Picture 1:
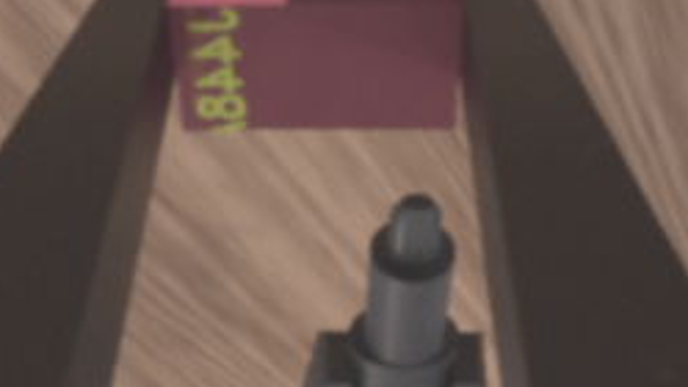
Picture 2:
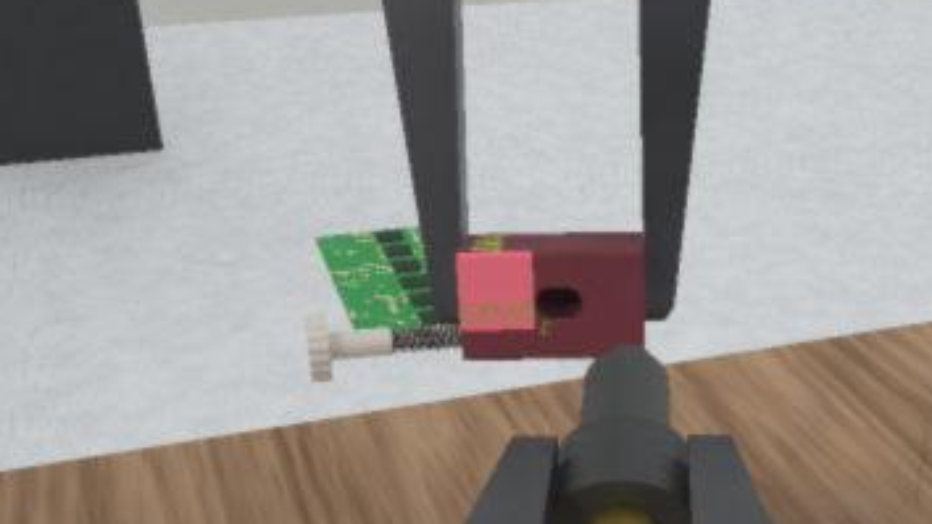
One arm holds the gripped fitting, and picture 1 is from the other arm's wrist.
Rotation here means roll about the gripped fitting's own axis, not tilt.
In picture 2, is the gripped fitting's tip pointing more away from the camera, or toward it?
away

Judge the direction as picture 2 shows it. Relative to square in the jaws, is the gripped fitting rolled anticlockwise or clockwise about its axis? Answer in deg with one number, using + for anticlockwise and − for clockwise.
0

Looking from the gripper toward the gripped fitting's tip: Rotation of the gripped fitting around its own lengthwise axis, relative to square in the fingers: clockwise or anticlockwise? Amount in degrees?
0 deg
